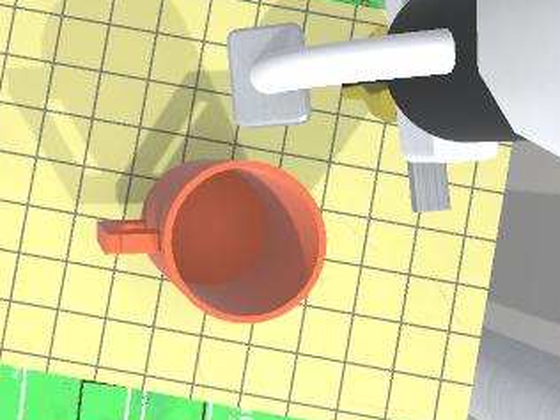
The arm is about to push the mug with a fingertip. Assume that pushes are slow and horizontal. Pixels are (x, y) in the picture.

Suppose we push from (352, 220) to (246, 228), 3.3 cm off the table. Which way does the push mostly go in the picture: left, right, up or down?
left

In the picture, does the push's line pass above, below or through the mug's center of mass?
Through it

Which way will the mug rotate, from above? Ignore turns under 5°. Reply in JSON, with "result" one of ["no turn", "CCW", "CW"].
{"result": "no turn"}
